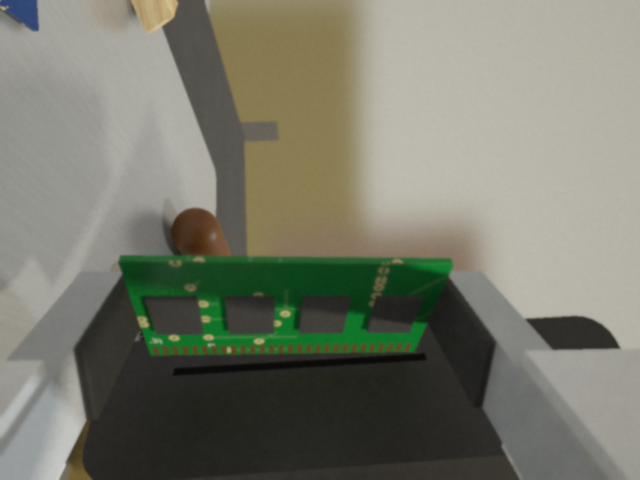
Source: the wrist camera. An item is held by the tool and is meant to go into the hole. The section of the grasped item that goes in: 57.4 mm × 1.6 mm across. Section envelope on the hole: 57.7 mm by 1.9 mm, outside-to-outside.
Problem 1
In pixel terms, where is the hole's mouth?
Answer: [301, 363]
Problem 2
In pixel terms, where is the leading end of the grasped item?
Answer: [286, 350]
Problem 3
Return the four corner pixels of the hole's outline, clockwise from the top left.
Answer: [176, 367], [422, 352], [424, 359], [174, 375]
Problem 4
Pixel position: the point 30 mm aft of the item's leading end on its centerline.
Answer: [292, 264]
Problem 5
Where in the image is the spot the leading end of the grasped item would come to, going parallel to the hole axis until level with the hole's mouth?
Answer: [287, 363]
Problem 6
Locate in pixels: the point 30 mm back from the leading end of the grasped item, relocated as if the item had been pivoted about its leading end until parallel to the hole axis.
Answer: [278, 262]
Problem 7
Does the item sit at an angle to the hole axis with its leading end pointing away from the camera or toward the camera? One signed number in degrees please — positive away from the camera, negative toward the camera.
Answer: 1
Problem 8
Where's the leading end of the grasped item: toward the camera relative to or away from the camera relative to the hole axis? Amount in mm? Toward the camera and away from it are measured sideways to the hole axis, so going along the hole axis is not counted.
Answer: Away, 0.5 mm
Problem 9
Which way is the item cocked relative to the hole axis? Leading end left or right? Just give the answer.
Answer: Left
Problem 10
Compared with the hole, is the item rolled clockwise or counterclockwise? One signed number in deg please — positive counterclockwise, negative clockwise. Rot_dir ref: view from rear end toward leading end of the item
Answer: 0
